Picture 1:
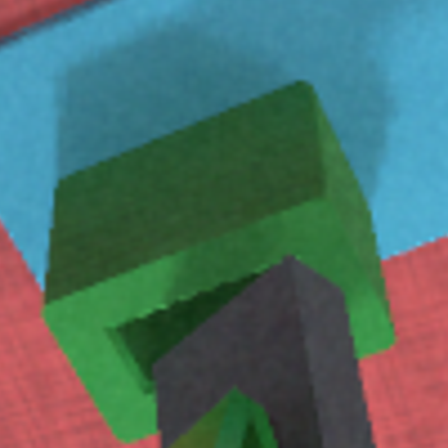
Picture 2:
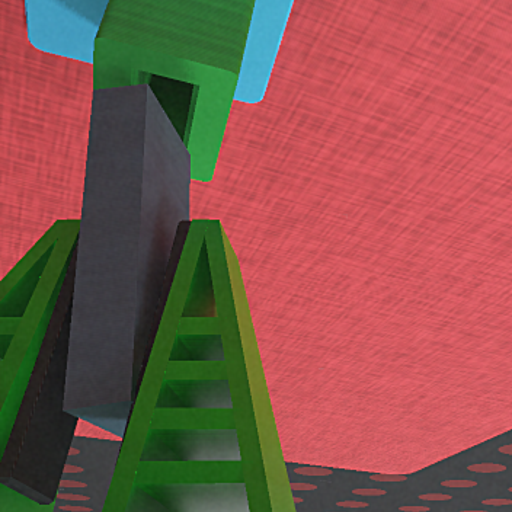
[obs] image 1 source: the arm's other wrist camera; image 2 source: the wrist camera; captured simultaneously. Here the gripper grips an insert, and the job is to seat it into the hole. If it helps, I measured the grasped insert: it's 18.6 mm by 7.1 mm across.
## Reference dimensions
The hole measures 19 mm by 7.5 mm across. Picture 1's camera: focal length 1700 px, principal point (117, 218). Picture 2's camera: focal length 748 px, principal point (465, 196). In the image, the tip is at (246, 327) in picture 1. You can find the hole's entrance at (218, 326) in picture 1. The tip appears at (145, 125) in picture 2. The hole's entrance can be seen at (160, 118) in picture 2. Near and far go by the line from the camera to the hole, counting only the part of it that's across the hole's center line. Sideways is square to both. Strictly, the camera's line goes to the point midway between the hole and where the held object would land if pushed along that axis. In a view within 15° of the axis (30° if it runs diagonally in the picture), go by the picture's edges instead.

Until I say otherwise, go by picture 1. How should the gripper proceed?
Tilt the insert's rear end 3 degrees left and 10 degrees towards the camera, pivoting on its tip. Twist it 23 degrees clockwise, as seen from its rear end. Shift the insert 3 mm left and 3 mm away from the camera. Then guide it straight in.
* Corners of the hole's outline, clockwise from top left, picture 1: (114, 331), (294, 262), (324, 321), (147, 387)
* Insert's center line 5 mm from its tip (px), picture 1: (251, 365)
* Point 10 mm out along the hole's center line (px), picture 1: (221, 388)
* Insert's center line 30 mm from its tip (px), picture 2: (135, 321)
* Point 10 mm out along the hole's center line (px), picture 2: (144, 173)
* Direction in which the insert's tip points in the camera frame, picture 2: [-0.15, -0.87, 0.46]
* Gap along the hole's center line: 4 mm
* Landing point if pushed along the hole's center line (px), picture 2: (151, 103)
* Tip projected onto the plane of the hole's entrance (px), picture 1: (244, 303)
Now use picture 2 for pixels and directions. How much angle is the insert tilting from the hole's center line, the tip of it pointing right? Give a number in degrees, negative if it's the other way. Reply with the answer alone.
-10
